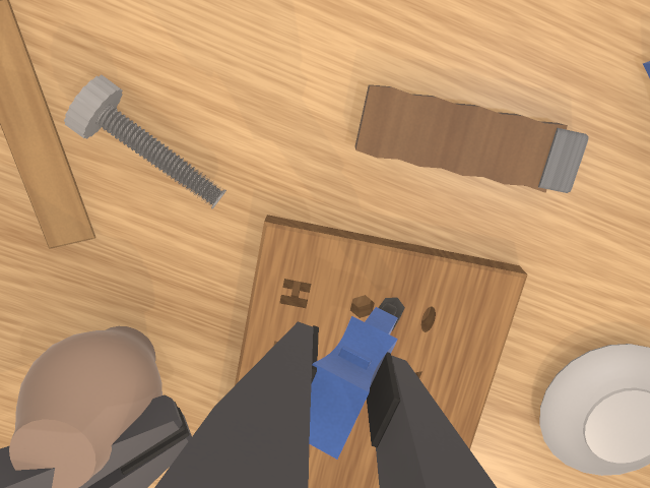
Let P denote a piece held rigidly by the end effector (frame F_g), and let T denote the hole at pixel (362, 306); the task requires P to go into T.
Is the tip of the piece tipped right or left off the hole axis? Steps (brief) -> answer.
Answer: Tip at (392, 307)
50 mm back along its center line: (353, 368)
If it were straight, that would be at (413, 387)
The difference has a component of 55.4 px left
At about 4.01 px/mm, that's 55.4 / 4.01 = 13.8 mm
Its back end leans asin(13.8 / 50) = 16° that way, so its tip points right
=> Right

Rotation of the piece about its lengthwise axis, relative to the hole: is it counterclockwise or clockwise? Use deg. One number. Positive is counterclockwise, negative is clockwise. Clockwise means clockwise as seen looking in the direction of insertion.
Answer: -9

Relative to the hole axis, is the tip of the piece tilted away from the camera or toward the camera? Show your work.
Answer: Tip at (392, 307)
50 mm back along its center line: (353, 368)
If it were straight, that would be at (413, 387)
The difference has a component of 23.5 px toward the camera
At about 3.56 px/mm, that's 23.5 / 3.56 = 6.6 mm
Its back end leans asin(6.6 / 50) = 8° that way, so its tip points away from the camera
=> Away

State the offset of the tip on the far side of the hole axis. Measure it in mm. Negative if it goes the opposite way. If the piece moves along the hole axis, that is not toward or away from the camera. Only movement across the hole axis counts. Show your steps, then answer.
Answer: Tip at (392, 307), hole at (362, 306)
Gap along the axis ≈ 7.2 mm
Pushed straight in, it lands at (390, 299)
Its miss has a component of 1.9 px toward the camera
Scale that way ≈ 2.71 px/mm
Offset = 1.9 / 2.71 = 0.7 mm
=> -0.7

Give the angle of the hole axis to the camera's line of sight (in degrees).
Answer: 23°

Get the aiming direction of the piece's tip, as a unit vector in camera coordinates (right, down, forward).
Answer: [0.30, -0.22, 0.93]

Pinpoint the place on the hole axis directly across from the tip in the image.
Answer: (363, 315)
